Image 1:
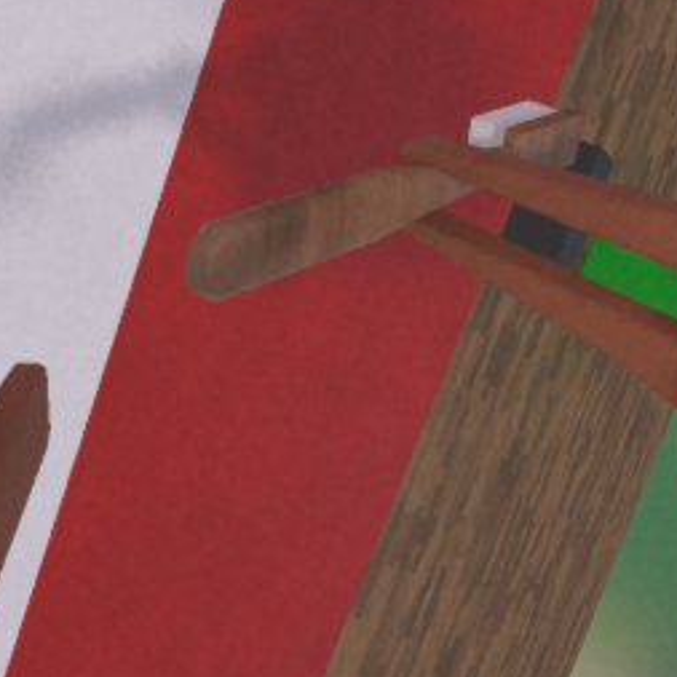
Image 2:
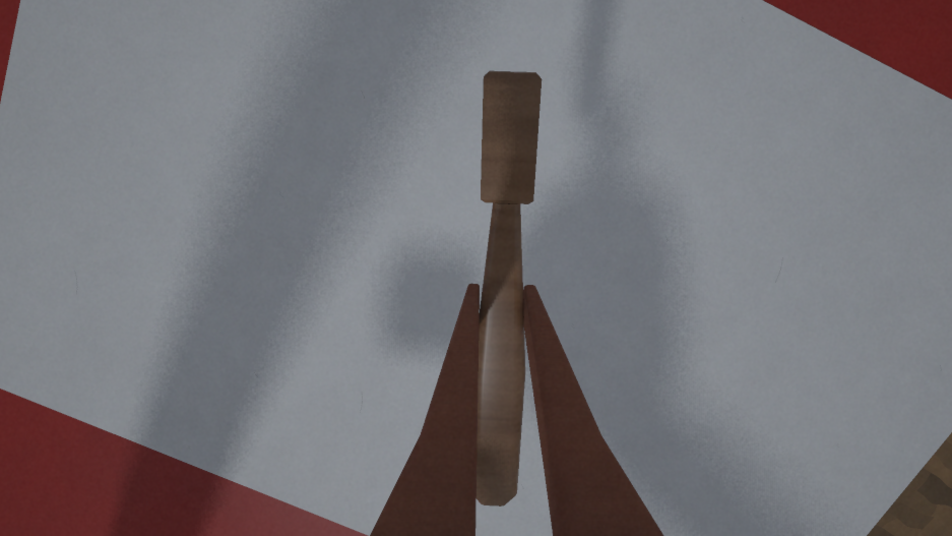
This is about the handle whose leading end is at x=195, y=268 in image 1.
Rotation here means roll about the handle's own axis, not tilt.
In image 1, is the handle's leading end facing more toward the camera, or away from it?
Toward
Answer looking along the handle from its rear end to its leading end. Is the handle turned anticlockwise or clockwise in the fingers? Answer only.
Clockwise
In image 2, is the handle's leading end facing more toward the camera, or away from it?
Away
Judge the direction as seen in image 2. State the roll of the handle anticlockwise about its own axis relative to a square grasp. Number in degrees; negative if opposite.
-2
